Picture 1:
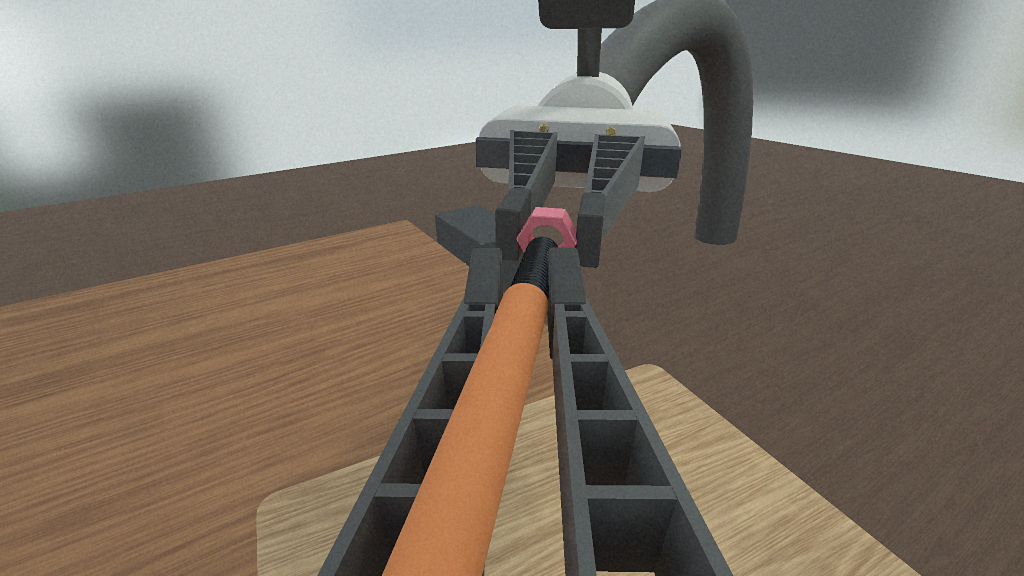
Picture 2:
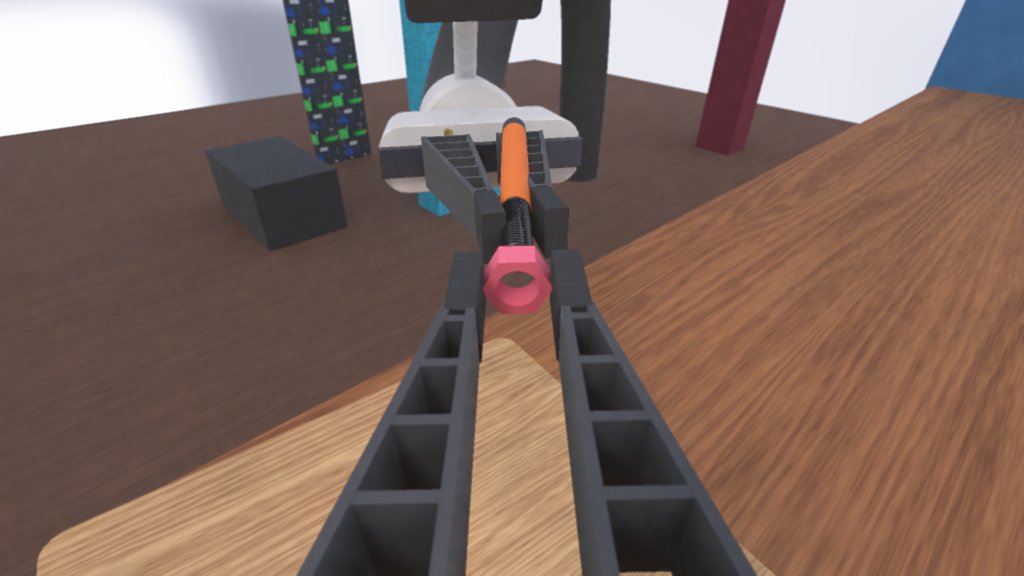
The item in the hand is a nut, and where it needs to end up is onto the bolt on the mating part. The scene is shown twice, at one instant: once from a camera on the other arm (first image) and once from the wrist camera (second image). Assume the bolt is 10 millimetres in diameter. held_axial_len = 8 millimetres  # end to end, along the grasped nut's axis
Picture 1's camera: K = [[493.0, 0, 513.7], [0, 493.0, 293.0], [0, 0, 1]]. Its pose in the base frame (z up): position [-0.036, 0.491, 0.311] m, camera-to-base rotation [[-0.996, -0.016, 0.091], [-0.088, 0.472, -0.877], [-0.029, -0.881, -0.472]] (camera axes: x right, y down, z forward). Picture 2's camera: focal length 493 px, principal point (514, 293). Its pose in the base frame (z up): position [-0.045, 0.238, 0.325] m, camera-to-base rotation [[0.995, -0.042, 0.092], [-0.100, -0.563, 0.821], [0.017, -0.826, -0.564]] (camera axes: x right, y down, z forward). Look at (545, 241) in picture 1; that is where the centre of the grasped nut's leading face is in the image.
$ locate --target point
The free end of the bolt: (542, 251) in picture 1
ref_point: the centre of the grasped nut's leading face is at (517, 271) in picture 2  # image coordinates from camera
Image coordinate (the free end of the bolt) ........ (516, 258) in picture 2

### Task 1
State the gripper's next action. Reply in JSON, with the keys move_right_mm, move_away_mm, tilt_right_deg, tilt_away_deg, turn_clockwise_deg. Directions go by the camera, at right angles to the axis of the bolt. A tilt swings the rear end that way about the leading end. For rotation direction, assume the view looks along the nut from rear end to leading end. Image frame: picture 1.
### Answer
{"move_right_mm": 0.1, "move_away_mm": 0.2, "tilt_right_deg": 0, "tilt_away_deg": 0, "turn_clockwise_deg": 0}
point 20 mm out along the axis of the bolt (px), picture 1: (550, 228)
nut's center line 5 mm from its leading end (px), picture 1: (547, 236)
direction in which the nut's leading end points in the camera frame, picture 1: [-0.18, 0.46, -0.87]
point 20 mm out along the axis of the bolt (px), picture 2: (517, 299)
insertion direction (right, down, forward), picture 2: [-0.01, -0.58, 0.82]
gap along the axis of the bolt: 0.71 cm
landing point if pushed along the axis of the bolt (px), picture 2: (516, 257)
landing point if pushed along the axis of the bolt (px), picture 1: (542, 250)
